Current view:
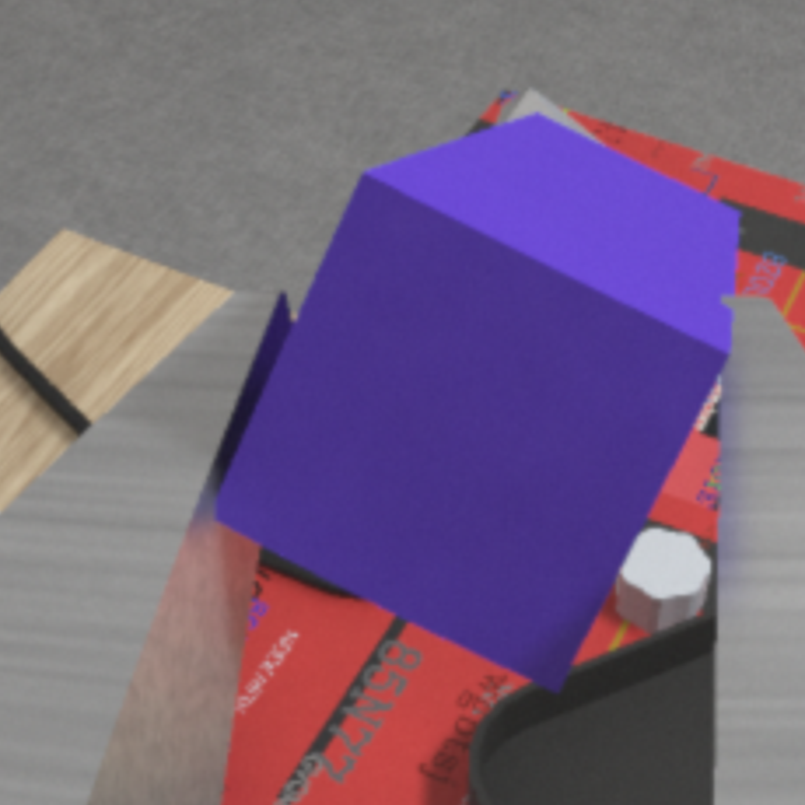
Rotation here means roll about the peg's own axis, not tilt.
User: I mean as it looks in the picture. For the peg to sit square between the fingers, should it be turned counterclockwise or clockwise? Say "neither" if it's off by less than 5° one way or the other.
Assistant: counterclockwise
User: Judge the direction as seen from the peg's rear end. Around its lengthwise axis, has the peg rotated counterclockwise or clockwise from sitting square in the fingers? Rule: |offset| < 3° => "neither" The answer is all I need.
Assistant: clockwise
